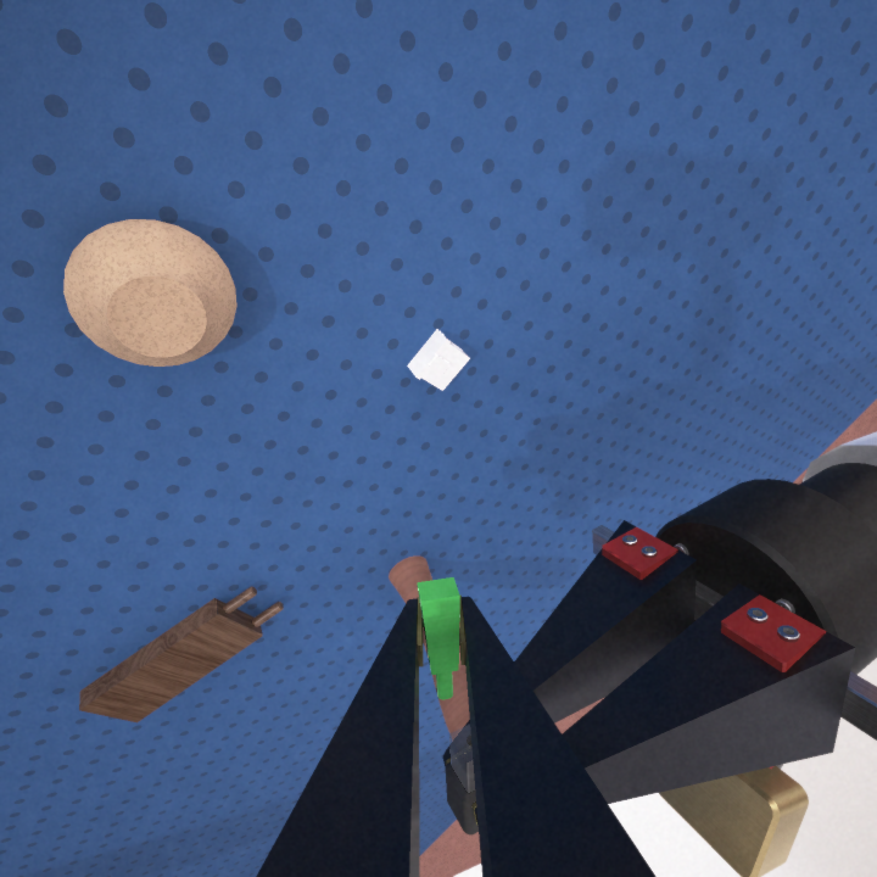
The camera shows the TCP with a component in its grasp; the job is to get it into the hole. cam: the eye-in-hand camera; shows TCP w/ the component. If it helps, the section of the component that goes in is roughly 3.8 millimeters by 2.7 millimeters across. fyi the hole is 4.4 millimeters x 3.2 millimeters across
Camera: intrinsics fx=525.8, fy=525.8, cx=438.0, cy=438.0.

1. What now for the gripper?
Twist the component 18 deg counterclockwise, as seen from its rear end. Move the component 6.6 mm right and 2.7 mm to the near side. Then guide it straight in.
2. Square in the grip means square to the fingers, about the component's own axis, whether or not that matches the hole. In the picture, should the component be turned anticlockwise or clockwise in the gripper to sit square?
clockwise
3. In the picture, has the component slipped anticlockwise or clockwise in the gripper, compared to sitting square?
anticlockwise
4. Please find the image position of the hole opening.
(475, 739)
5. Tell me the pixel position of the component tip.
(445, 695)
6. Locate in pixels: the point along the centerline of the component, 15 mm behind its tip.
(441, 644)
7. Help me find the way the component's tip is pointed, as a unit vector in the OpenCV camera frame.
[0.06, 0.94, 0.33]
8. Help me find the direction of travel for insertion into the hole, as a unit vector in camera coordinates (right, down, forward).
[0.05, 0.93, 0.35]
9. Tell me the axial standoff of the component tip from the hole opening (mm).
11.5
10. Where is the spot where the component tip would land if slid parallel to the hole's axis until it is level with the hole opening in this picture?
(447, 730)
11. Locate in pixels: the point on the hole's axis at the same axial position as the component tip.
(474, 703)
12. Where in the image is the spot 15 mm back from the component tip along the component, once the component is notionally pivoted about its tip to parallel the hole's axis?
(442, 645)
